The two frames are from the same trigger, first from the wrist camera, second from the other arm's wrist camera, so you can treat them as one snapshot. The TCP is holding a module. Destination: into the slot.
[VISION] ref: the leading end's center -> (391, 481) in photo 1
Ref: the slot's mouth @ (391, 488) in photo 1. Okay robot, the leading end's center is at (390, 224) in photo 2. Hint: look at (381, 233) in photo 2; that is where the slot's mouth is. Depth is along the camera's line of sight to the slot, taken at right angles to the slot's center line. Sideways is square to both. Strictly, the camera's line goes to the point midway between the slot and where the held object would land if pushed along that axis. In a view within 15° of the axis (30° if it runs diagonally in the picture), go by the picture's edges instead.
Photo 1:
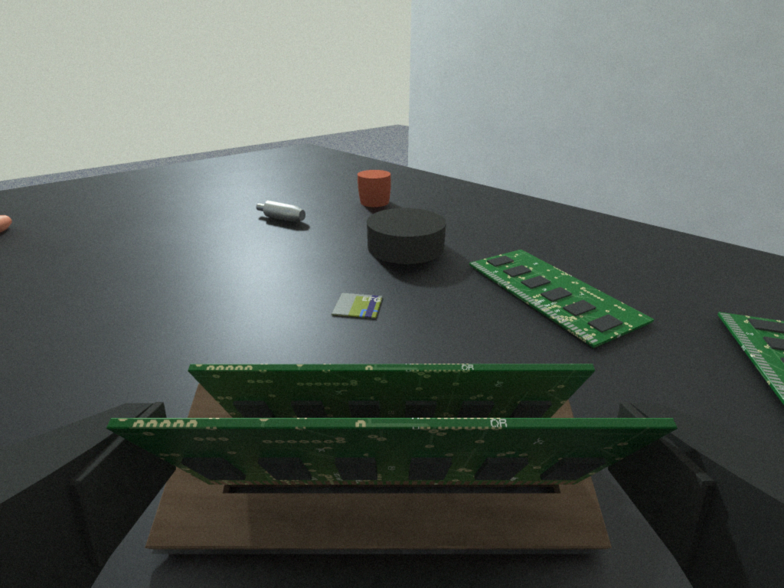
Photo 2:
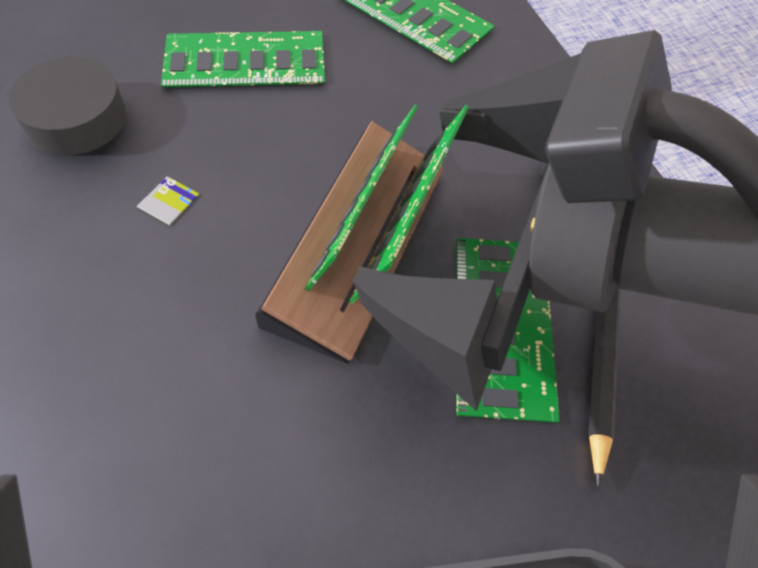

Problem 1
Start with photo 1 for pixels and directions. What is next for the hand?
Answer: It's lined up and straight, so slide it straight in.
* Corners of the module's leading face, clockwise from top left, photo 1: (219, 477), (564, 477), (565, 484), (217, 484)
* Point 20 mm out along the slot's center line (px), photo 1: (391, 470)
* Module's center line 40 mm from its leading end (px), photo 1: (392, 424)
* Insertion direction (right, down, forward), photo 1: [0.00, 0.60, 0.80]
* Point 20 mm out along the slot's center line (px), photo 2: (399, 214)
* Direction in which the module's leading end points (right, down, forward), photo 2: [-0.37, 0.35, 0.86]
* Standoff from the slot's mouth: 10 mm
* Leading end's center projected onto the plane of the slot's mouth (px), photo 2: (381, 234)
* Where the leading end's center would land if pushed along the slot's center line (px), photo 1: (391, 489)
